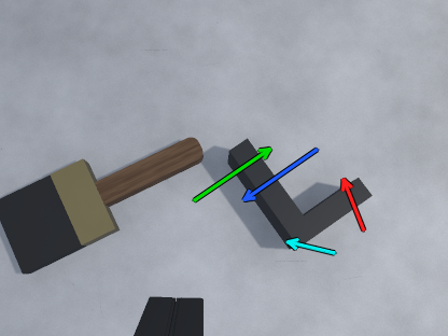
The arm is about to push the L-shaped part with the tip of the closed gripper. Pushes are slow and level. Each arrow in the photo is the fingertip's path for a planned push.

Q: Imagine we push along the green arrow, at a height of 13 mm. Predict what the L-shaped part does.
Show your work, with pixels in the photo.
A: The push goes from (194, 200) to (269, 149).
In the photo, it goes mostly right.
The center of mass is at (291, 200).
The push's line passes above the center of mass.
Pushing right, above the center of mass, turns it clockwise.
Answer: It slides, and turns clockwise by about 35° (seen from above).
